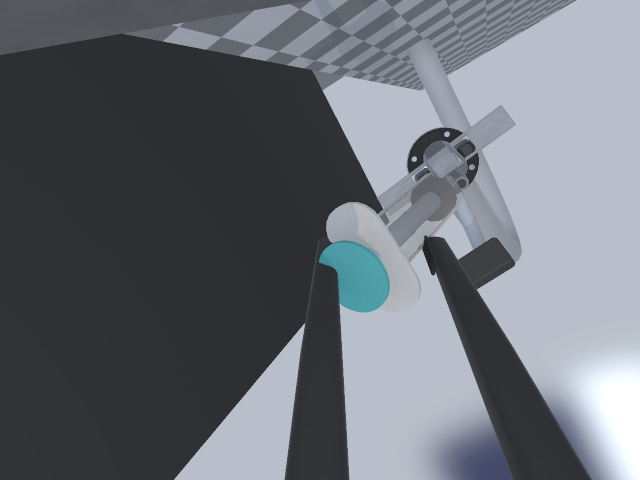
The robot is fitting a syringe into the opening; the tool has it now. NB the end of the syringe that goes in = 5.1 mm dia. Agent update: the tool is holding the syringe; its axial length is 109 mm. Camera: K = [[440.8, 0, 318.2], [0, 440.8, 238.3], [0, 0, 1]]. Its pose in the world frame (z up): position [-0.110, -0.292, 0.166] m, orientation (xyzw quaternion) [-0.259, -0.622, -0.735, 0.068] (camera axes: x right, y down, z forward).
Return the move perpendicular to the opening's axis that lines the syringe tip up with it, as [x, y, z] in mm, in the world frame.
[-3.6, 1.9, 4.9]
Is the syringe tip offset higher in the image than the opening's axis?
Yes
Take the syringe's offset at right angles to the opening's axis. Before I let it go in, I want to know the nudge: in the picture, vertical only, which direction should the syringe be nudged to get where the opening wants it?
Down
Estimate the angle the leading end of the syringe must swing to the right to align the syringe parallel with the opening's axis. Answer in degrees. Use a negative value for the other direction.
-33
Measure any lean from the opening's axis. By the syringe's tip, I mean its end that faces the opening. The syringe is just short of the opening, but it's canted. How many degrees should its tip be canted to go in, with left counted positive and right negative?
+33°
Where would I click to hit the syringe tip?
[452, 180]
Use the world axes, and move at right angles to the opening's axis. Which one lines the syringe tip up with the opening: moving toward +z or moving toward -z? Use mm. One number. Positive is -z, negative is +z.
-4.9
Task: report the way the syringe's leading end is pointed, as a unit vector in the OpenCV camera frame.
[0.55, -0.41, 0.73]
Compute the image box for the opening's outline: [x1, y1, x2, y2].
[456, 179, 466, 188]
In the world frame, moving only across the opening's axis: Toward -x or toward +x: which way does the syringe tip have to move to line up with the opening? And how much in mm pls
-x, 3.6 mm
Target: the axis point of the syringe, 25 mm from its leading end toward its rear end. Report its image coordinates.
[435, 196]
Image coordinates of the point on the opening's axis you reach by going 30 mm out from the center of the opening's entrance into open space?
[478, 205]
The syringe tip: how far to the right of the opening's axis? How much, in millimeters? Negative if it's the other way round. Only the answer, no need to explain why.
-5.8
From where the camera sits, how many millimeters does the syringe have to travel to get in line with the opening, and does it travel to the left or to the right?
5.8 mm, to the right
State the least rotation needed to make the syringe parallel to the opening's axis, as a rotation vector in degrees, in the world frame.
[-15, -8, -28]
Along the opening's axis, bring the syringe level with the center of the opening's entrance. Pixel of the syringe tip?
[451, 179]
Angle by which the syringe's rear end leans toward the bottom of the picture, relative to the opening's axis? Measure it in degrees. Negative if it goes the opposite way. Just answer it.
2
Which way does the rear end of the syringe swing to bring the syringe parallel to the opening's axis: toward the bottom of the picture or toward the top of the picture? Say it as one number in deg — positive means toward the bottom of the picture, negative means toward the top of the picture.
-2
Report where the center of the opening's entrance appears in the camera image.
[461, 183]
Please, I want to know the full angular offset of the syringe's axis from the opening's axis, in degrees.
33 degrees
